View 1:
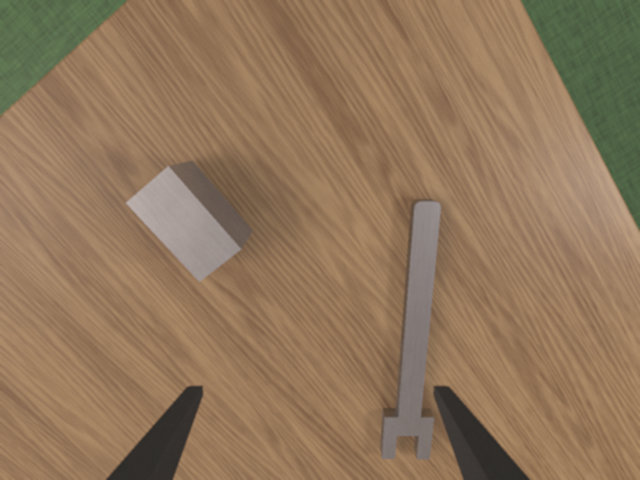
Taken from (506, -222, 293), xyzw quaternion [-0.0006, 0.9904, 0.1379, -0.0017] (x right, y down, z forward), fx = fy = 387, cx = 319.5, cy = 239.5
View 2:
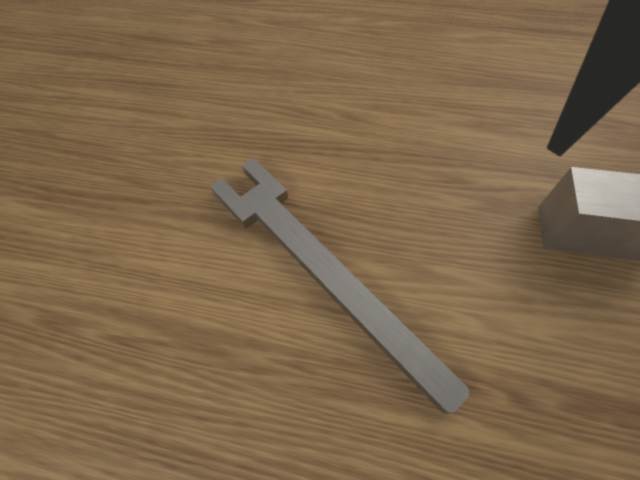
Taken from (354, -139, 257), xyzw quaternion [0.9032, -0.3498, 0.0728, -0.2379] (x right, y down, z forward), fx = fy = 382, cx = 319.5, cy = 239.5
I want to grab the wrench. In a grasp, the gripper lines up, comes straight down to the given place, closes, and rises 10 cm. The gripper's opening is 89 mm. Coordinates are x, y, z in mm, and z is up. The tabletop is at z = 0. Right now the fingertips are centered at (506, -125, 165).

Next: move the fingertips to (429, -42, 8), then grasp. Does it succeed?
Yes.
